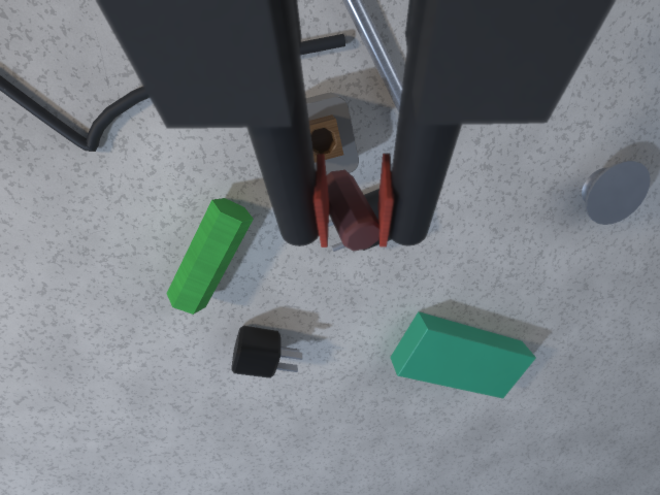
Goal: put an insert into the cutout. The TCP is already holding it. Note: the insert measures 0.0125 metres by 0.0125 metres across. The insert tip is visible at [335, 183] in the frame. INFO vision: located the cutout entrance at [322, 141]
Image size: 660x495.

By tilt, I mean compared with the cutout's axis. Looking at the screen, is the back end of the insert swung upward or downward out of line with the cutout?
downward
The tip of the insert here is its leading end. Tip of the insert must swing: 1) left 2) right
2
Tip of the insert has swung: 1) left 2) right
1
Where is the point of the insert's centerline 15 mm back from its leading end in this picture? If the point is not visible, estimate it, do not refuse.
[350, 211]
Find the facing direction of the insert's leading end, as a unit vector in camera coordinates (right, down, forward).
[-0.33, -0.73, 0.60]
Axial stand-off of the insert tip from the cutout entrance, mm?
Can't tell exactly when looking along the axis: roughly 55 to 77 mm. A side view would settle it.
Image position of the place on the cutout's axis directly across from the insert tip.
[345, 183]
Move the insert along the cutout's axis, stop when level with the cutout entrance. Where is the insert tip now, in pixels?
[315, 141]
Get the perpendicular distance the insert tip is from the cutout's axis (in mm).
3.6
